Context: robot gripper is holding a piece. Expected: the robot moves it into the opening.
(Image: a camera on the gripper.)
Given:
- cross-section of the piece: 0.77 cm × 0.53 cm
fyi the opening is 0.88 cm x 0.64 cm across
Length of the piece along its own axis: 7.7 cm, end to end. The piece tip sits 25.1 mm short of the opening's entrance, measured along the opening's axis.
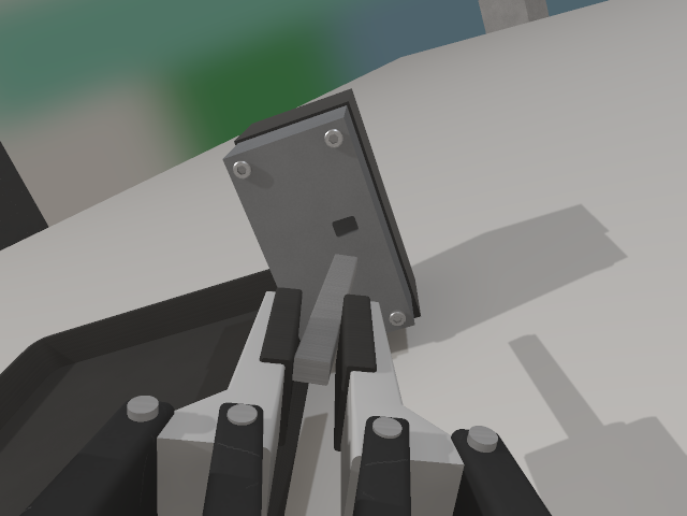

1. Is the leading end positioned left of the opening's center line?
No
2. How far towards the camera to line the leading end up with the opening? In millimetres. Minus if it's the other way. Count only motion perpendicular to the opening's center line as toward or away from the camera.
3.5
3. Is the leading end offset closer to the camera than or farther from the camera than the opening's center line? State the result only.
Farther
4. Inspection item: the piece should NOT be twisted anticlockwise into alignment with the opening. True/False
False
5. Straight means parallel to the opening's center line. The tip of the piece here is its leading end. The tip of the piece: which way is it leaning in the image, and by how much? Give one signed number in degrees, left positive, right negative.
-4°
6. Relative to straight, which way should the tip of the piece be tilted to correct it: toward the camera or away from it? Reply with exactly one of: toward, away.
toward
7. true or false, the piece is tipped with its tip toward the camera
false
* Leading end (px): [345, 263]
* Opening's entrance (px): [345, 226]
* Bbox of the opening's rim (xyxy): [331, 215, 359, 237]
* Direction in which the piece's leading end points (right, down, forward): [0.10, -0.28, 0.96]
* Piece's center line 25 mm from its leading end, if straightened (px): [341, 297]
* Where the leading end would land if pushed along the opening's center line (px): [348, 235]
